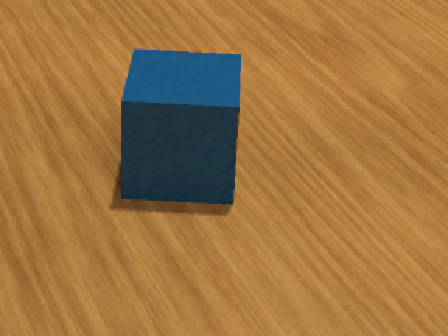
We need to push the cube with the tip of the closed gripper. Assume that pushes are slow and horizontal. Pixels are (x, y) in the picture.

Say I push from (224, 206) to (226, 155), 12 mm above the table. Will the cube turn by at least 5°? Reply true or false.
true
